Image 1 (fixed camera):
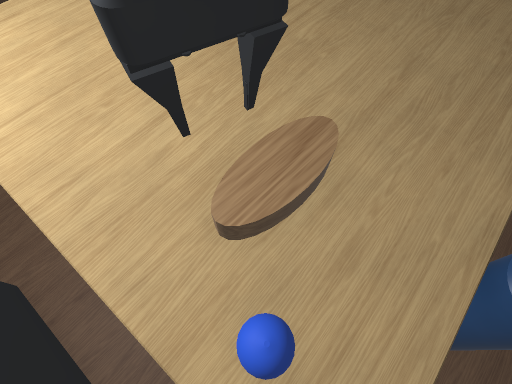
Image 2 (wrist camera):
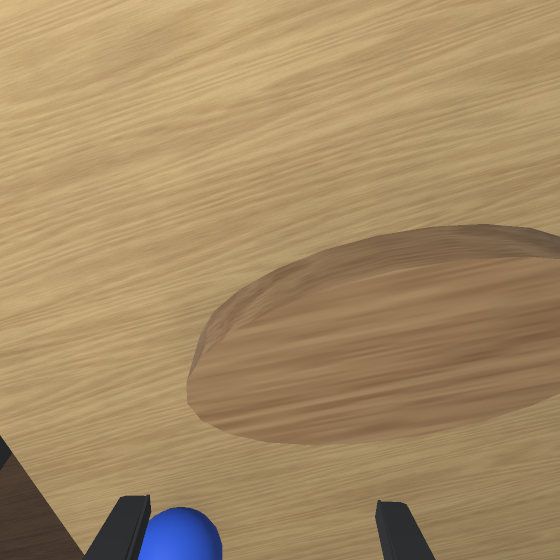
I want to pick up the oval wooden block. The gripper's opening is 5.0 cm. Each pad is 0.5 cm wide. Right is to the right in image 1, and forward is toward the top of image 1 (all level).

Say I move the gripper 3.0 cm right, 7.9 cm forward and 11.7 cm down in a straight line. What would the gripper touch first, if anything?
Nothing
